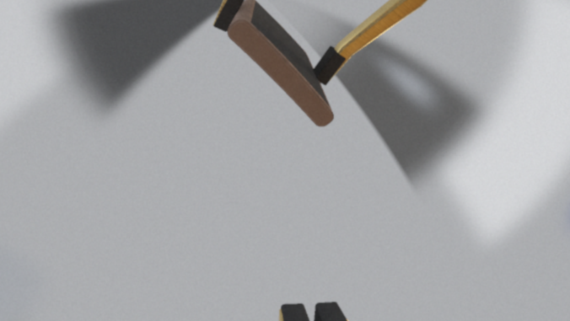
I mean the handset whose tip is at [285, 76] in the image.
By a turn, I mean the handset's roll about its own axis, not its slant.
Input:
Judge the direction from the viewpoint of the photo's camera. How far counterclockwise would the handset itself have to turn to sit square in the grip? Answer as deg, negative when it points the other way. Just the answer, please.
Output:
+18

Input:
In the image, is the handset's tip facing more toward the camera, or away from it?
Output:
Toward

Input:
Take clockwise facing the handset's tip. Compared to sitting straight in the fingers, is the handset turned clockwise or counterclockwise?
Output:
Clockwise
